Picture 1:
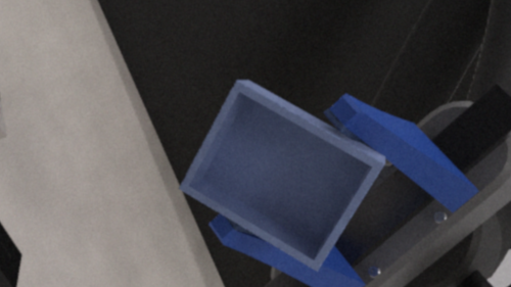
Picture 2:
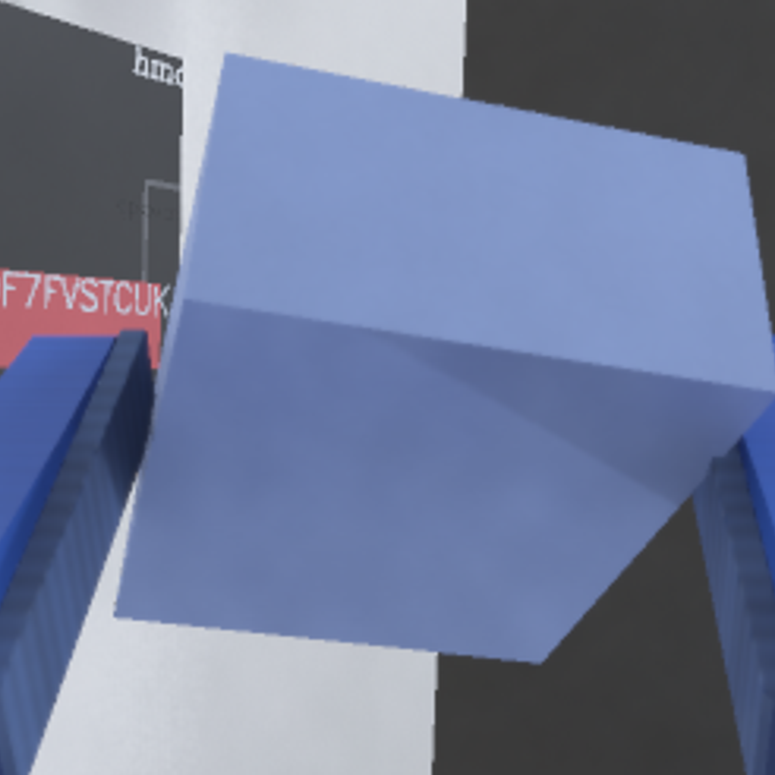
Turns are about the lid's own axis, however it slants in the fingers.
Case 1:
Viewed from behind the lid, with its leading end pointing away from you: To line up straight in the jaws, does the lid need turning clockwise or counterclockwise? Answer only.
Counterclockwise

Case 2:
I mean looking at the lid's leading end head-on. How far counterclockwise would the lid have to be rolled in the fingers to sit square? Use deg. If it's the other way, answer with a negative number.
-16.5

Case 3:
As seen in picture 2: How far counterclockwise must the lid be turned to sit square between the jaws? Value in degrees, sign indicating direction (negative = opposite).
16.5

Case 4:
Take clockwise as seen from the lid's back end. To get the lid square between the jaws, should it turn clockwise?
No

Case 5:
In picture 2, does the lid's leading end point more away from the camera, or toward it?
Away
